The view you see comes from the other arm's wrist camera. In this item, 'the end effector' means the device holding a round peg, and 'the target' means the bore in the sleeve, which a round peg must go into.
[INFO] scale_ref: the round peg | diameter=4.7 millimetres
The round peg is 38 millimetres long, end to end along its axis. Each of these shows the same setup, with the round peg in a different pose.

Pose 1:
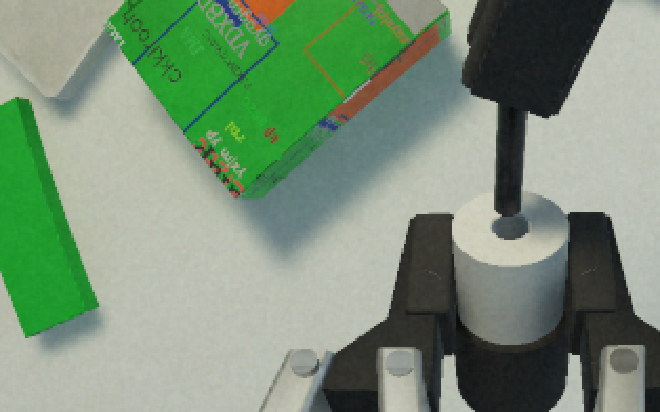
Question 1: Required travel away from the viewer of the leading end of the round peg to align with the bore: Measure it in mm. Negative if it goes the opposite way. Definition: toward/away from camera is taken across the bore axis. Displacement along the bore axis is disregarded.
-0.4
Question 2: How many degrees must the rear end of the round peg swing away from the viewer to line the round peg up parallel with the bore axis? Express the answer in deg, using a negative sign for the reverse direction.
-5
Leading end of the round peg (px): (507, 211)
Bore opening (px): (510, 225)
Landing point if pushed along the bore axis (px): (507, 224)

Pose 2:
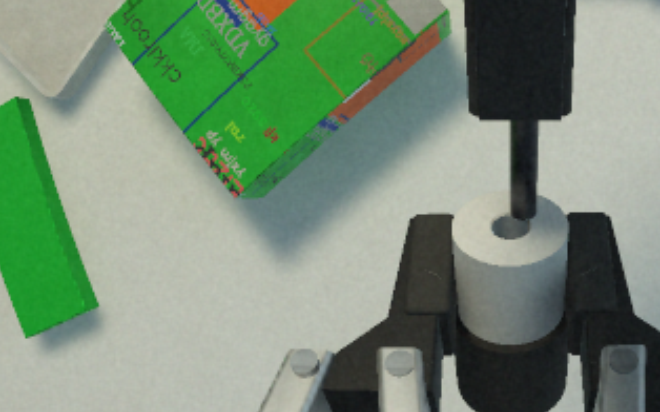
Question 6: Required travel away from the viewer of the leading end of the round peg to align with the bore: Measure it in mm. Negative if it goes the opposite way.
-2.8
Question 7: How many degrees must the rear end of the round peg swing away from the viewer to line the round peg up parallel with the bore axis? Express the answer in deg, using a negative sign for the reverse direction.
0
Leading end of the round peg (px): (523, 214)
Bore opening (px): (510, 225)
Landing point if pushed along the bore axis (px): (523, 215)
